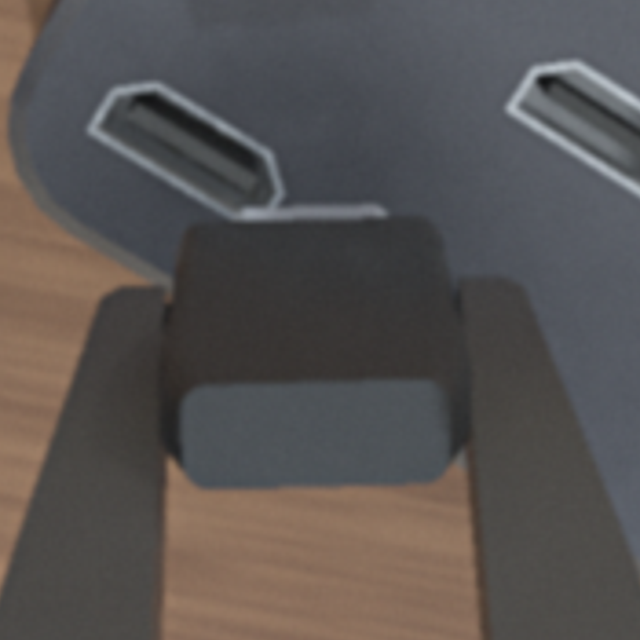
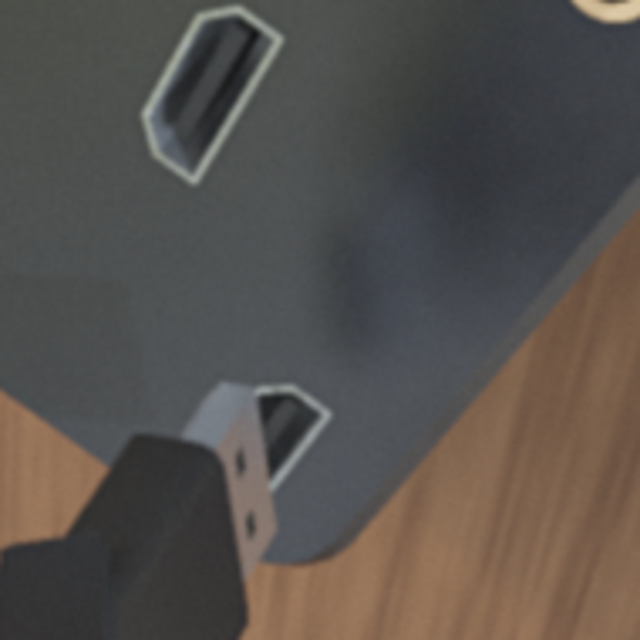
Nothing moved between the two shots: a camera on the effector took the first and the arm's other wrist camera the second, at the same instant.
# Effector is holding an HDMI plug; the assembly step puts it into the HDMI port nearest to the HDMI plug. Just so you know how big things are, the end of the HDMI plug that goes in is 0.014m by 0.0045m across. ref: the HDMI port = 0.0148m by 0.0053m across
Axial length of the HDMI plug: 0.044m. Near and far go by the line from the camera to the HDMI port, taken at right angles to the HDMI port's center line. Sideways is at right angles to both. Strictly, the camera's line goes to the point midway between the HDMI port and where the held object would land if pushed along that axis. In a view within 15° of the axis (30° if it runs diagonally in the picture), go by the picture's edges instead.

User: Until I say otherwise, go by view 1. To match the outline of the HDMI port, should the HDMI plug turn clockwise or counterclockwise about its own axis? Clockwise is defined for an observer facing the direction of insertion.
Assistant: Clockwise

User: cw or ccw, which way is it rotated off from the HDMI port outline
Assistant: ccw

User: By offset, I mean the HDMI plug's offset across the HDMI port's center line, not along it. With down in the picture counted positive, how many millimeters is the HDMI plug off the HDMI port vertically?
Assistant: 4 mm

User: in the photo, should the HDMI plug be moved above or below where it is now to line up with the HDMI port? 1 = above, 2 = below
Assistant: 1

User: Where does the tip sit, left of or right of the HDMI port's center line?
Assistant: Right

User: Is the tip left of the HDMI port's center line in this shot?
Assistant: No

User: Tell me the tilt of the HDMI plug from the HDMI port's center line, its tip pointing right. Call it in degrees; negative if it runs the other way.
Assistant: 2

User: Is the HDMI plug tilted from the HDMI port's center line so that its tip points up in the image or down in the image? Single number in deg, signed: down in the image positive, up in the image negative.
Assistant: -1
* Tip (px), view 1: (310, 235)
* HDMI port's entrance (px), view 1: (193, 150)
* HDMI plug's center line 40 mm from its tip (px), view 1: (315, 415)
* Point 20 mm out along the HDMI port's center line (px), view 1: (190, 210)
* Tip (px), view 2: (240, 454)
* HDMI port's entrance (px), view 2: (259, 446)
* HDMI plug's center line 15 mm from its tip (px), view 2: (159, 584)
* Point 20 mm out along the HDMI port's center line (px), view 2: (155, 601)
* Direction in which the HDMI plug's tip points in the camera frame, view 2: [0.42, -0.68, 0.60]
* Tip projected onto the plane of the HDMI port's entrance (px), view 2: (297, 369)
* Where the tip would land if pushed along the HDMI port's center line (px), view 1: (305, 201)
